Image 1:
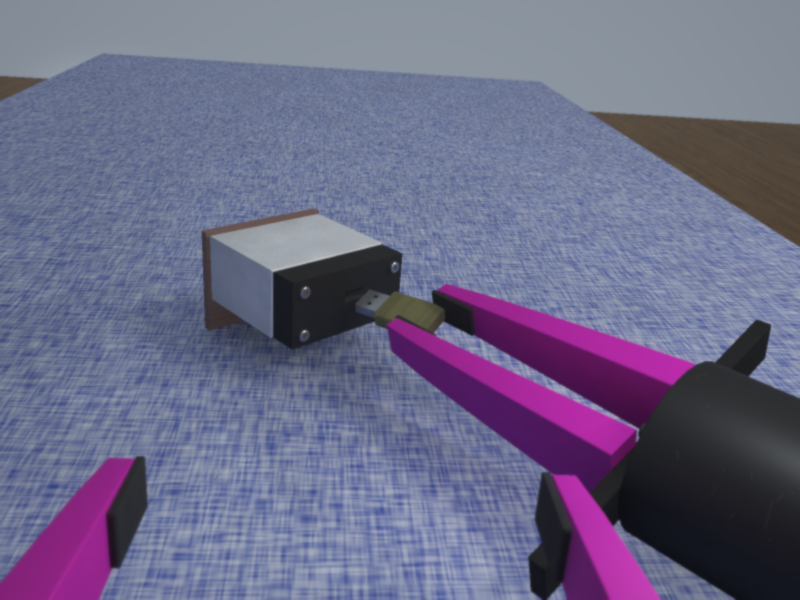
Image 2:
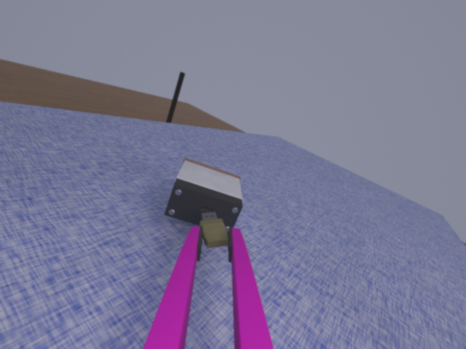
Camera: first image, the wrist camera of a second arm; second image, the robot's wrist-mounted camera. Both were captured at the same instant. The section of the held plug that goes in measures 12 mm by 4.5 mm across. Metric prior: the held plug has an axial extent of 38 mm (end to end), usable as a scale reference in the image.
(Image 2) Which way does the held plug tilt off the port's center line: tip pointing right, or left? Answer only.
left

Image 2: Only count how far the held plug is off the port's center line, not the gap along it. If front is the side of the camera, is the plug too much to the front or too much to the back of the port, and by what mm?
Too much to the back, 2.1 mm.

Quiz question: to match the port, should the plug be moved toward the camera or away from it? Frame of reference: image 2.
Toward it

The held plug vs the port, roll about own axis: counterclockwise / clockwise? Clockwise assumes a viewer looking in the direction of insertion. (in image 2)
counterclockwise

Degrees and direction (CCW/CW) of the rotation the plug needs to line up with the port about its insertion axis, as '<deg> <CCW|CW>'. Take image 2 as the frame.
17 CW

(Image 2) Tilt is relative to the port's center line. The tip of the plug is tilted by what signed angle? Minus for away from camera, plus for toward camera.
+3°

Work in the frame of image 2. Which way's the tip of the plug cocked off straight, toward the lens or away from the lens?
Toward

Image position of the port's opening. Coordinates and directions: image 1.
(356, 294)

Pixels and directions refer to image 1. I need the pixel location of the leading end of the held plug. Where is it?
(362, 300)

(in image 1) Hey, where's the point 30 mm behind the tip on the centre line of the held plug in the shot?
(420, 319)

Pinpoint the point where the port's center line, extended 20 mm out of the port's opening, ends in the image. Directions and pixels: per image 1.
(386, 310)

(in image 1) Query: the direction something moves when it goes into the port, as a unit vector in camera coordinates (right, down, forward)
[-0.68, -0.35, 0.64]

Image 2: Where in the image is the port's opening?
(208, 210)

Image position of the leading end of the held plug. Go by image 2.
(208, 214)

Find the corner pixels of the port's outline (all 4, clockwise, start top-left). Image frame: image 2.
(202, 205), (216, 210), (214, 215), (200, 210)

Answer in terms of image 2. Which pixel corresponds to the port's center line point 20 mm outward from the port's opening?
(206, 222)

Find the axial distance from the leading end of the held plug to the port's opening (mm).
3.5 mm

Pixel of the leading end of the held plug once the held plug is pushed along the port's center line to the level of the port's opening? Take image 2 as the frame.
(208, 212)

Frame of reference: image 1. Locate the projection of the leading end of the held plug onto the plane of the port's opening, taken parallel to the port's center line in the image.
(357, 297)

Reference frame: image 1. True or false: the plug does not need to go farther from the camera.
True

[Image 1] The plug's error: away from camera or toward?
Away from the camera.
